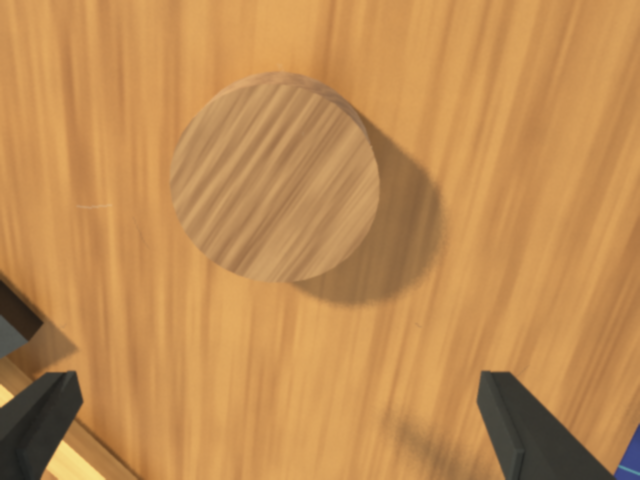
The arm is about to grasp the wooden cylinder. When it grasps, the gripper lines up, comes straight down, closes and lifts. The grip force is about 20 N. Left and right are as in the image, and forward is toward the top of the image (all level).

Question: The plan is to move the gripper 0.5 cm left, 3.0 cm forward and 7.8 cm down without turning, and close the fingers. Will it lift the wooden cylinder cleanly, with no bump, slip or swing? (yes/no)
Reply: yes

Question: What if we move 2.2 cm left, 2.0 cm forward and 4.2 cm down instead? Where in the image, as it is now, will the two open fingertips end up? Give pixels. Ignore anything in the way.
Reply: (49, 236) and (371, 235)

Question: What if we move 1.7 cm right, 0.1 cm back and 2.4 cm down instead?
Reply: (178, 329) and (516, 329)

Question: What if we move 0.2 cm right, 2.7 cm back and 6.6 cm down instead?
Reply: (173, 323) and (427, 322)

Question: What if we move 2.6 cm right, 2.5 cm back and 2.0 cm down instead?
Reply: (215, 407) and (539, 407)
